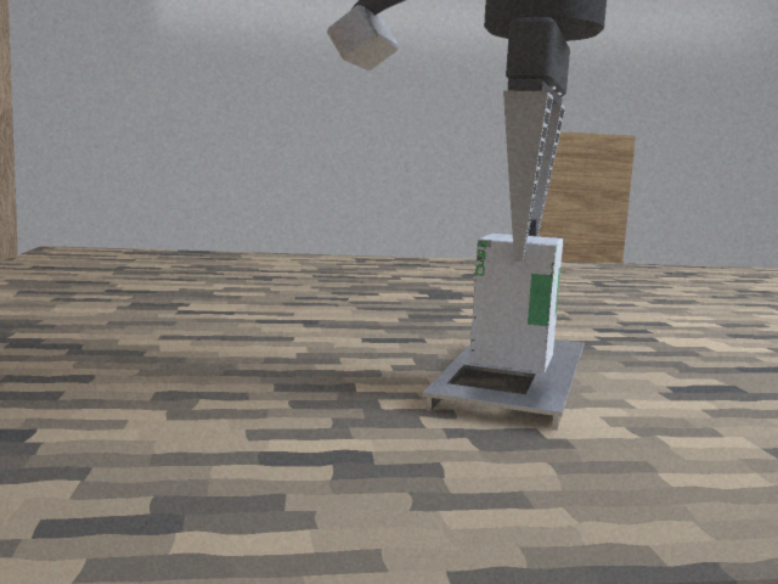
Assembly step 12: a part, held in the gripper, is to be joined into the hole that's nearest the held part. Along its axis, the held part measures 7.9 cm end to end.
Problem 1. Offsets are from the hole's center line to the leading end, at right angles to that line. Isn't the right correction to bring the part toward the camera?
Yes
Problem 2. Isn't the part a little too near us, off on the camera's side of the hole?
No
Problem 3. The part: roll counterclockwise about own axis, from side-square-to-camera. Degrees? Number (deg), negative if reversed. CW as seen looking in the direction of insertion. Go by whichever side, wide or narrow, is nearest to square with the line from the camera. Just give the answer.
-8
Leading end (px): (512, 359)
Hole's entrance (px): (492, 378)
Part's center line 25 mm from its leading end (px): (515, 322)
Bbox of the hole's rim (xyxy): [446, 364, 536, 394]
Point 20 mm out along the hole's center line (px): (495, 348)
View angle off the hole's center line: 74 deg
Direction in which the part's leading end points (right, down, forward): [-0.05, 0.98, 0.17]
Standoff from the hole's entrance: 9.8 mm
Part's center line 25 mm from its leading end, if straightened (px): (515, 322)
